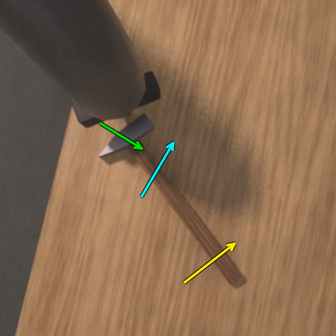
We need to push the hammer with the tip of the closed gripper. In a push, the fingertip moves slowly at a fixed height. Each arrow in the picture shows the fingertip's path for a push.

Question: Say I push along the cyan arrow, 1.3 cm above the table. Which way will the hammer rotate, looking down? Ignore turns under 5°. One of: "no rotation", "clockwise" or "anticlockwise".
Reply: anticlockwise
